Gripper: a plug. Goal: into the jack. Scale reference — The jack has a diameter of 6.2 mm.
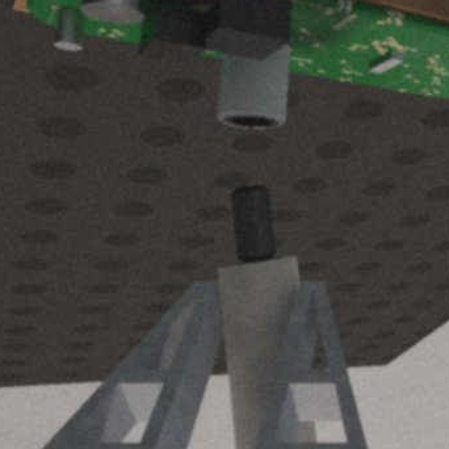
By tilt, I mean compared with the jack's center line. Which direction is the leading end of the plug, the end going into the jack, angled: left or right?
left
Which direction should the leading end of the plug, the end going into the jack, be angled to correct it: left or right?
right
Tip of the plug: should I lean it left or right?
Right.
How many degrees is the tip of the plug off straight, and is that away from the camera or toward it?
5°, toward the camera
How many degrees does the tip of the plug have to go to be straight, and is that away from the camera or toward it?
5°, away from the camera
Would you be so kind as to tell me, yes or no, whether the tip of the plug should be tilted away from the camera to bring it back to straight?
Yes
